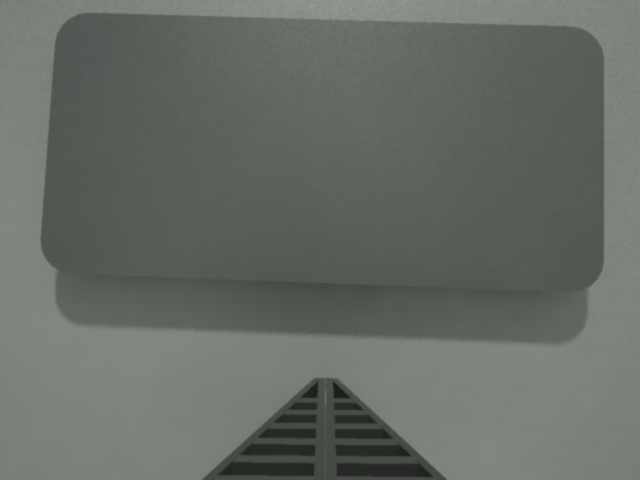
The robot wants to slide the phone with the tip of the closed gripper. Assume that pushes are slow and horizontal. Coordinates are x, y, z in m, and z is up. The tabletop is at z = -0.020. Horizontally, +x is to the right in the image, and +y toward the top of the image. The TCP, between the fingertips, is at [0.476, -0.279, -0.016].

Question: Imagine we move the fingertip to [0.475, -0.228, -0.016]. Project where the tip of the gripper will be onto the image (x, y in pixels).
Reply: [322, 187]

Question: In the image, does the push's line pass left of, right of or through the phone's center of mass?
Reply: Through it

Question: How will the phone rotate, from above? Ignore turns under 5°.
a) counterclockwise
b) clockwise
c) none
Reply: c
